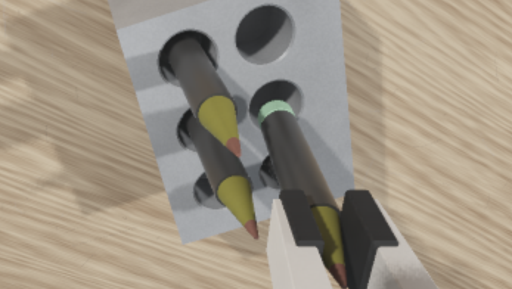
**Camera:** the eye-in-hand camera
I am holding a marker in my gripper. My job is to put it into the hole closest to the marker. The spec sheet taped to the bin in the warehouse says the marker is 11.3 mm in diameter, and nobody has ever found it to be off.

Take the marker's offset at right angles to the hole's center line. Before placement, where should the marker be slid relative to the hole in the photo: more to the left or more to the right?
It should be slid more to the right.

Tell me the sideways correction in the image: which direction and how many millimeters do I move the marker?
Right, 4 mm

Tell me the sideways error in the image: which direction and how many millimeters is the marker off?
Left, 4 mm

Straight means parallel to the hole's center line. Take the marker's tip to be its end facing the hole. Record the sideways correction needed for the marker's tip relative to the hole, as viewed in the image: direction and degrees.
Left, 8°

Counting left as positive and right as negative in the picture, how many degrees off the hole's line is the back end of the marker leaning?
8°

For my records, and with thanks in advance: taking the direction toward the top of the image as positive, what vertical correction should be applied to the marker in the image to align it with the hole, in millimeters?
-2 mm

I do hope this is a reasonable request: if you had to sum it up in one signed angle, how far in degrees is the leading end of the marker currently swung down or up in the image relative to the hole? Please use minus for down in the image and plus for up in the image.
-2°

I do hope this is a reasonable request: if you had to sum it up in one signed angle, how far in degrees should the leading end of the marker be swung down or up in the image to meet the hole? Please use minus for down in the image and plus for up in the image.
+2°

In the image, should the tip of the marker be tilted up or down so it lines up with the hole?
up
